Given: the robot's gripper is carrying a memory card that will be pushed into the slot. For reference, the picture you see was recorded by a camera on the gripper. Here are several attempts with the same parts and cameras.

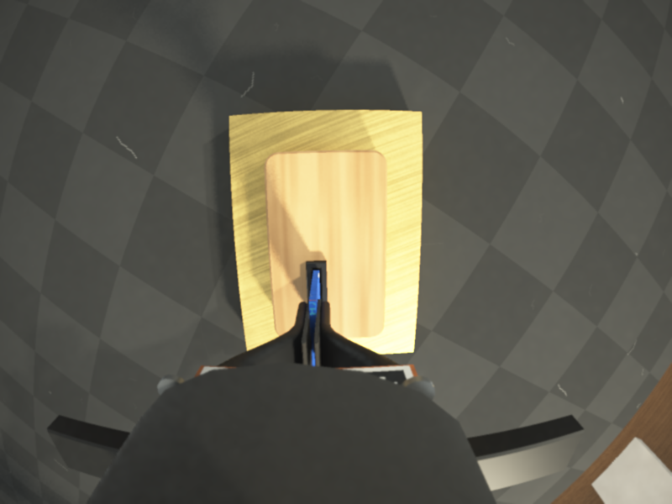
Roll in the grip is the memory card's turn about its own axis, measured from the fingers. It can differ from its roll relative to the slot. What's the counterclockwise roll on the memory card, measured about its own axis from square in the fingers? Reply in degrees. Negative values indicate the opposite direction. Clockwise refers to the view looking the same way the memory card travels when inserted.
0
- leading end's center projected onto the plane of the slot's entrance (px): (317, 299)

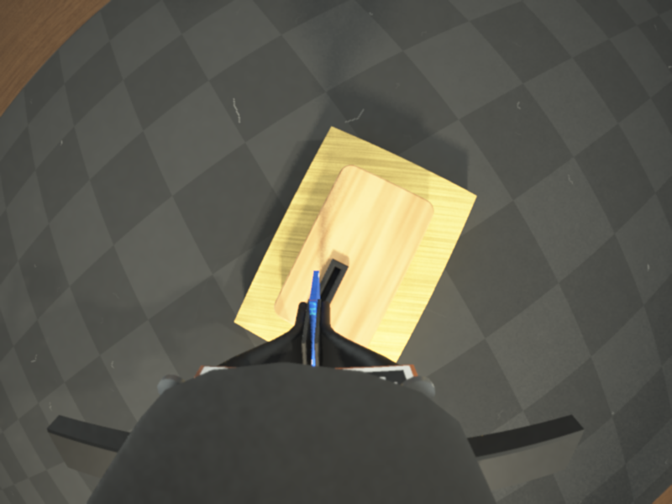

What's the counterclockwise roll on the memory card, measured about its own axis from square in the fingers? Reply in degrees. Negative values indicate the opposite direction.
0
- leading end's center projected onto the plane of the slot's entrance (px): (321, 296)
